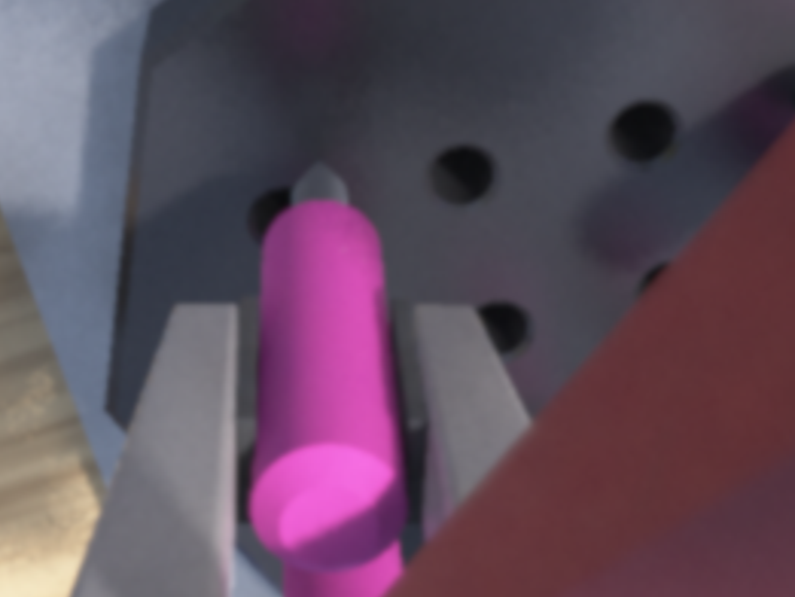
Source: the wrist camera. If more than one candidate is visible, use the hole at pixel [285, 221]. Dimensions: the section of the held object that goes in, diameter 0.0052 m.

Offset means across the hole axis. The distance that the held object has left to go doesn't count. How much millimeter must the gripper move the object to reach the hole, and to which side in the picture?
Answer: 3.8 mm to the left

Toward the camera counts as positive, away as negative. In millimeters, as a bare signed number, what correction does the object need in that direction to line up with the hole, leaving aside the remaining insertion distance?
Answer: -6.4
